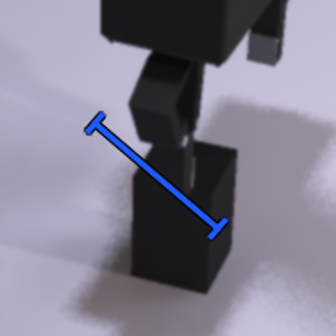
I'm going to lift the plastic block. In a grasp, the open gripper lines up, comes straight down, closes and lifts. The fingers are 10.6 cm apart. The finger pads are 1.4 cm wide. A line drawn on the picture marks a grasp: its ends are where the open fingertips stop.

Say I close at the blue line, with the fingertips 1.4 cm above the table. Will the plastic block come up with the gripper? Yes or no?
No
